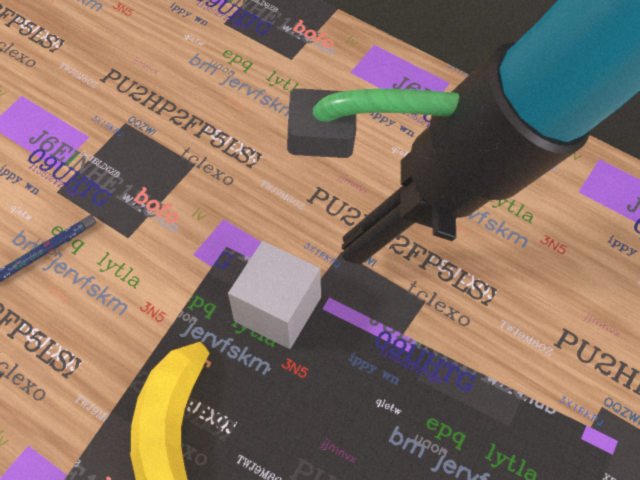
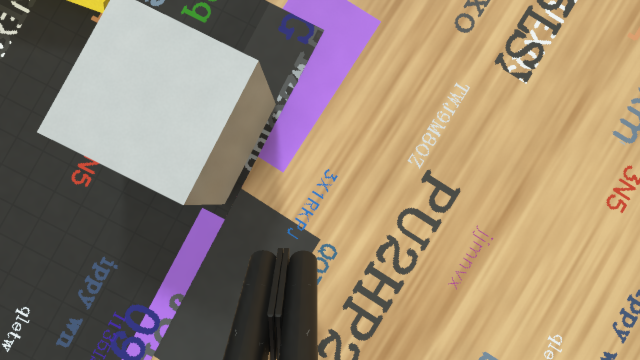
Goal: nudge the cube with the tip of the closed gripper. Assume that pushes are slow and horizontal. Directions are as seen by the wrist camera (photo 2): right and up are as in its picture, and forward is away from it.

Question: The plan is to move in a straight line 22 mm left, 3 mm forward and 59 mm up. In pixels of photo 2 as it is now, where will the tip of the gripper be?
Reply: (222, 99)

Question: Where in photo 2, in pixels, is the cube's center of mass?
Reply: (179, 115)

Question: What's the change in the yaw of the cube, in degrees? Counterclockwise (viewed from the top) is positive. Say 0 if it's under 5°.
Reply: 22
